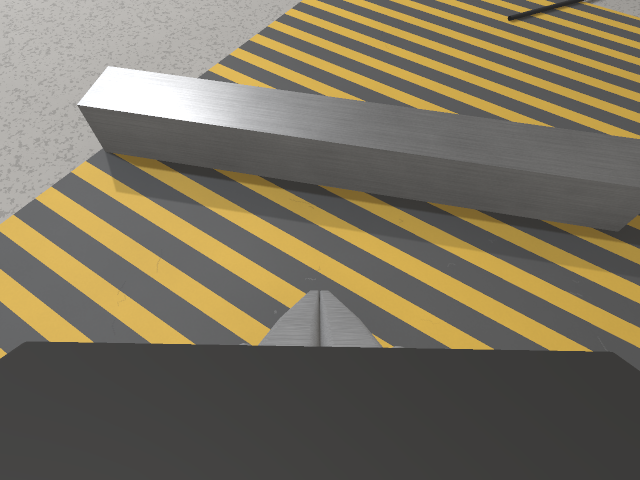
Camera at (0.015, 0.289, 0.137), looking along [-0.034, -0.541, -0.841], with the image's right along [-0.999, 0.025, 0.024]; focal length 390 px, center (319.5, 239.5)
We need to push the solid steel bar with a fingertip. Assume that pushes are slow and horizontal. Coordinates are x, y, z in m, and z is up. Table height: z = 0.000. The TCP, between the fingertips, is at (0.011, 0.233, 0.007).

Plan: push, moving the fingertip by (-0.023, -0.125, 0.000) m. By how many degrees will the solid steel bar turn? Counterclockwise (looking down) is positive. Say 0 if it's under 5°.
-26

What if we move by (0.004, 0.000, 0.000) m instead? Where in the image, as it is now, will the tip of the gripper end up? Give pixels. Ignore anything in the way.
(307, 307)

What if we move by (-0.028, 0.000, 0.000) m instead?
(397, 306)
